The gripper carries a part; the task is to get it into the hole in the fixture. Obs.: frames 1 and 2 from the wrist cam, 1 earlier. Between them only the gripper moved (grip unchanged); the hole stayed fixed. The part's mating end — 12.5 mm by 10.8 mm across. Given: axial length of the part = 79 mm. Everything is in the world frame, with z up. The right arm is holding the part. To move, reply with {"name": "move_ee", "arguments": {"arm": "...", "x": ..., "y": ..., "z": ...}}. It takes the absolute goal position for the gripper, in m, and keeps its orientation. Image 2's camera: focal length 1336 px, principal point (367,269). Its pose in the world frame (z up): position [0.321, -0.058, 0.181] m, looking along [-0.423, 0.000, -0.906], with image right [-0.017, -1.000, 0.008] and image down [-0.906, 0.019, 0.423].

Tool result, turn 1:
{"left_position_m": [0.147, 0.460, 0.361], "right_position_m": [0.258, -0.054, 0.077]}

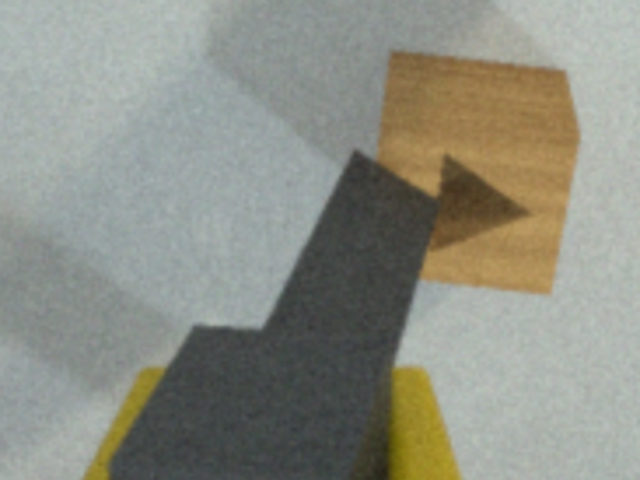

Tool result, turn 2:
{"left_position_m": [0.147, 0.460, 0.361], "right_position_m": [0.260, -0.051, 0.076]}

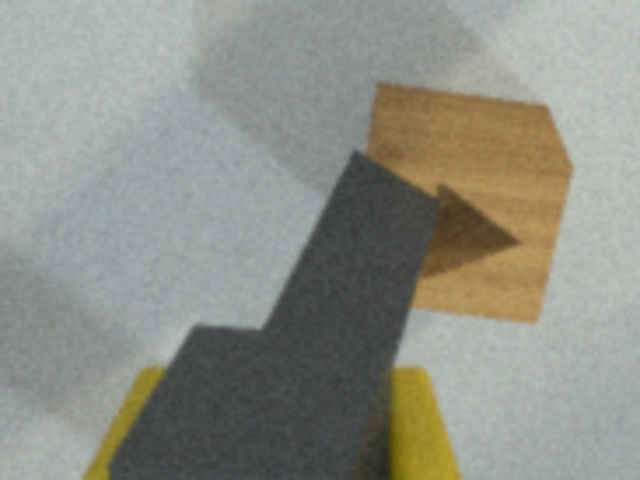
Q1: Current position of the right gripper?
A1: [0.260, -0.051, 0.076]
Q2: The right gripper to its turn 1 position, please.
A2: {"name": "move_ee", "arguments": {"arm": "right", "x": 0.258, "y": -0.054, "z": 0.077}}
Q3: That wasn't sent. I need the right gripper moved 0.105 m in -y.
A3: {"name": "move_ee", "arguments": {"arm": "right", "x": 0.260, "y": -0.156, "z": 0.076}}
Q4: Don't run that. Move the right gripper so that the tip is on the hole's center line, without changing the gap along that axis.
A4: {"name": "move_ee", "arguments": {"arm": "right", "x": 0.253, "y": -0.061, "z": 0.076}}
